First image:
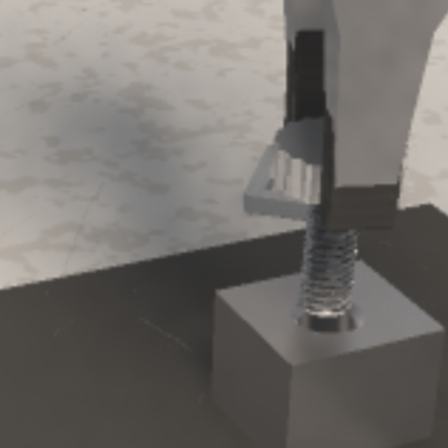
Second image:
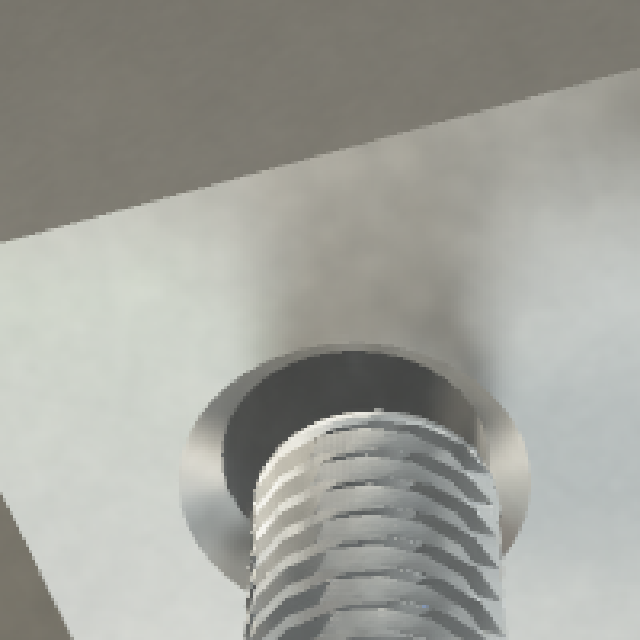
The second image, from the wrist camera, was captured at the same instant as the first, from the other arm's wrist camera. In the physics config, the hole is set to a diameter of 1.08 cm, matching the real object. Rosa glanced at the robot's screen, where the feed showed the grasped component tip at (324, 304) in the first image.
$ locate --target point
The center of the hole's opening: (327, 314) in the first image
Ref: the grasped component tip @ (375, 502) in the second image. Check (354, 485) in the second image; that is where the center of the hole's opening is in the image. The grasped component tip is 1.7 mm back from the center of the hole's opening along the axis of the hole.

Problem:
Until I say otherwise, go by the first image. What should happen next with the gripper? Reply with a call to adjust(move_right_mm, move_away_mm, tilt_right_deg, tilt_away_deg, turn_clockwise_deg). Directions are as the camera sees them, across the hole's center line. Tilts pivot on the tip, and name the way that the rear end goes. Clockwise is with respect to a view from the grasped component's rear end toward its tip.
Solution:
adjust(0.8, -0.7, -1, 0, 0)
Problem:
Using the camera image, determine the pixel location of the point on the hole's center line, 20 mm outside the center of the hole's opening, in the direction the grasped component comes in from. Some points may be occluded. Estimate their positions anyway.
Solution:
(336, 218)
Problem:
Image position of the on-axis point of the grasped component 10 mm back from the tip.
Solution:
(329, 257)
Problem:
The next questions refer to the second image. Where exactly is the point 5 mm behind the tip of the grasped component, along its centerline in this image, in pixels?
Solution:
(375, 593)
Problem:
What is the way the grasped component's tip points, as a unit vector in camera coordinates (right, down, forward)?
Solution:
[0.00, -0.46, 0.89]
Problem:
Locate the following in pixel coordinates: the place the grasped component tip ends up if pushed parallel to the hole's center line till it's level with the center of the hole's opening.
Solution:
(375, 473)
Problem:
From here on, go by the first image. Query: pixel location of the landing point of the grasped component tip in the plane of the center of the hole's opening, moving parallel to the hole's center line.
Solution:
(323, 312)
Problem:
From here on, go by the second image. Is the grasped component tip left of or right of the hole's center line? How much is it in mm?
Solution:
right, 0.8 mm
